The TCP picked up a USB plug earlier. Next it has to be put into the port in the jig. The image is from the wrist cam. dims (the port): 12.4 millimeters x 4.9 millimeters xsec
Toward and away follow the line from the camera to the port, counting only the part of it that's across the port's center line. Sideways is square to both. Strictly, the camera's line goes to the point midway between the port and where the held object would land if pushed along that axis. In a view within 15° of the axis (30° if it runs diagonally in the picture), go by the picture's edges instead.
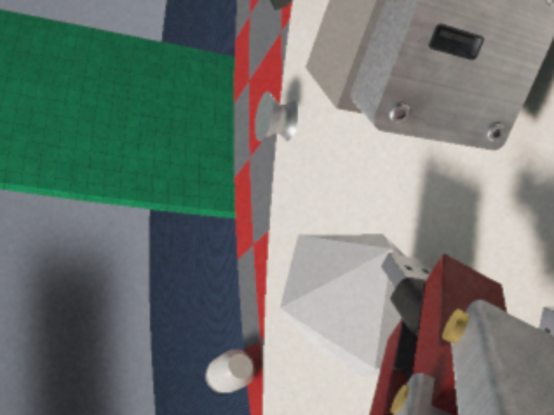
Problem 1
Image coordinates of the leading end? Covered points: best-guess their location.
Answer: (403, 263)
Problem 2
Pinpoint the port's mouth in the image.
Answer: (456, 42)
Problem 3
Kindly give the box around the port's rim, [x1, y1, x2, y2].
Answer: [430, 25, 482, 58]
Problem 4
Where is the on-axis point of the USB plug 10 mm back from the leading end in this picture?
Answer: (421, 287)
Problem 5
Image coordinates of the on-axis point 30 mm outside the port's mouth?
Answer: (532, 96)
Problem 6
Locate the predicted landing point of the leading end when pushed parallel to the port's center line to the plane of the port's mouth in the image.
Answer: (389, 243)
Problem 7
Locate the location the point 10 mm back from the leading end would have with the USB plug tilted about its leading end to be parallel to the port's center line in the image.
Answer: (420, 288)
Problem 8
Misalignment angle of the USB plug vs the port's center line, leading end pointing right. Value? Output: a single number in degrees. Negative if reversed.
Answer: -1
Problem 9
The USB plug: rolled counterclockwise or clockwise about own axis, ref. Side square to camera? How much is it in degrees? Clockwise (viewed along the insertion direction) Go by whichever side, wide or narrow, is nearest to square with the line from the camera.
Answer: Counterclockwise, 33 degrees
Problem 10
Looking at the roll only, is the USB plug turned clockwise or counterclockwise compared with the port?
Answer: Clockwise
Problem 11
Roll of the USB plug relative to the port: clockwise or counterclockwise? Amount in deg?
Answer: Clockwise, 9 degrees
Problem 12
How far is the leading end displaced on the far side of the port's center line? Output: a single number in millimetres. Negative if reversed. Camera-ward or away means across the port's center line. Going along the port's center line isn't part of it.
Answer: 32.0
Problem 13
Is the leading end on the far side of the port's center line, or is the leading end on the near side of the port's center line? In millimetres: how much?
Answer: Far side, 32.0 mm
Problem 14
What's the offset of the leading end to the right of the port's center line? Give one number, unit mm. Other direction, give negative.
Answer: -44.9
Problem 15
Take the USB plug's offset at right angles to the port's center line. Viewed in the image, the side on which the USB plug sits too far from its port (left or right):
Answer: Left
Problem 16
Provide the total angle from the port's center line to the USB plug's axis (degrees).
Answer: 1 degree
